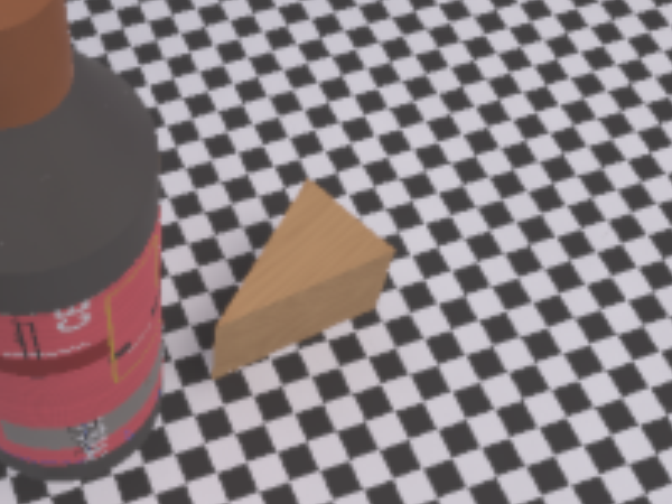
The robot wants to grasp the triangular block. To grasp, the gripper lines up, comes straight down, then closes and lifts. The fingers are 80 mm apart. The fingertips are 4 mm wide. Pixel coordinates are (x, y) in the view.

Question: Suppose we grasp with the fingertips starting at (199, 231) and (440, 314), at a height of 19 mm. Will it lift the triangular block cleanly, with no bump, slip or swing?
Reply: Yes.
